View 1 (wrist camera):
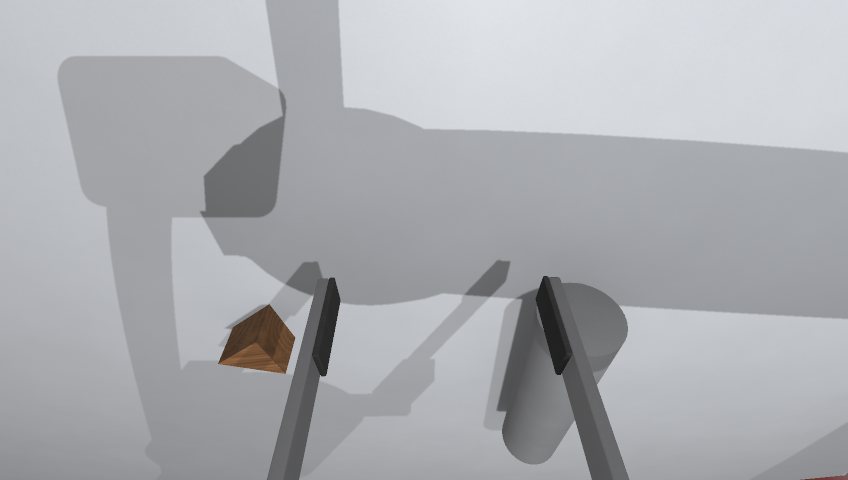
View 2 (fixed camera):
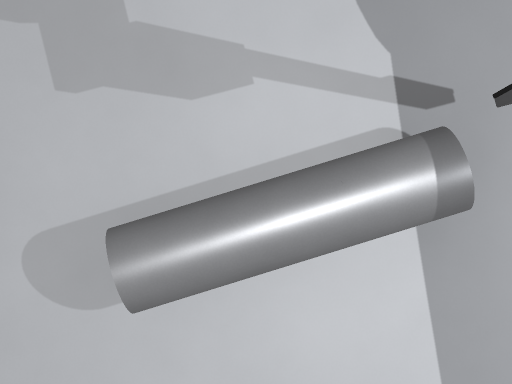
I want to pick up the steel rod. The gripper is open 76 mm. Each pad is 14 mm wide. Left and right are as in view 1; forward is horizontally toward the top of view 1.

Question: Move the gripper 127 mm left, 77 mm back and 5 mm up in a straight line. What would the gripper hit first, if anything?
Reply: Nothing
